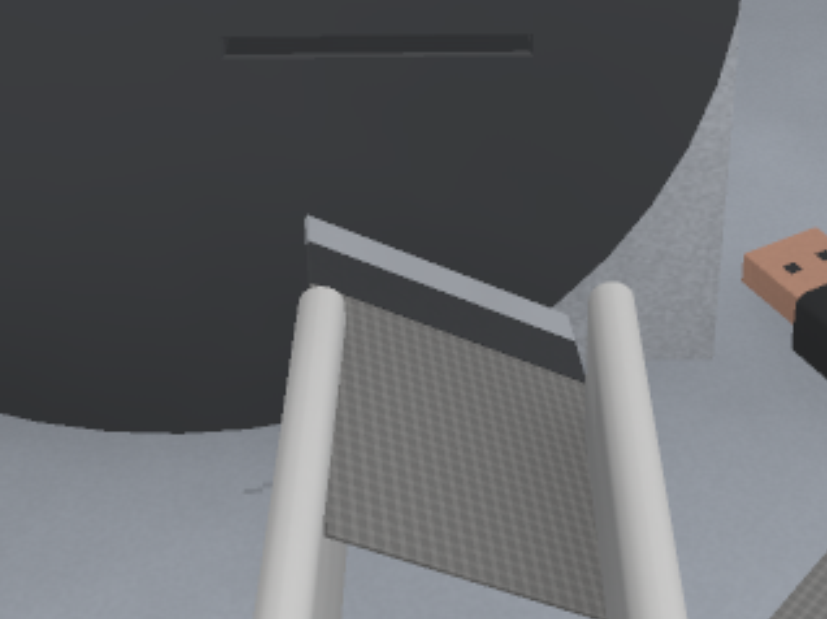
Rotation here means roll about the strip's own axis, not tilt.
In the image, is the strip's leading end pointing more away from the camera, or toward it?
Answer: Away

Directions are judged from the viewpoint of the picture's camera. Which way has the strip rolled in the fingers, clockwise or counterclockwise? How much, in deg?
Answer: Clockwise, 30°

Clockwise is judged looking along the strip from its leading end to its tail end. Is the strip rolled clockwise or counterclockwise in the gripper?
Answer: Counterclockwise

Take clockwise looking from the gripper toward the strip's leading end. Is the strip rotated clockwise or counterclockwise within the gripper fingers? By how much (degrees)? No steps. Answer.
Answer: Clockwise, 30°

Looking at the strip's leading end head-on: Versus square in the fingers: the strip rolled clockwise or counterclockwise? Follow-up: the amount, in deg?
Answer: Counterclockwise, 30°
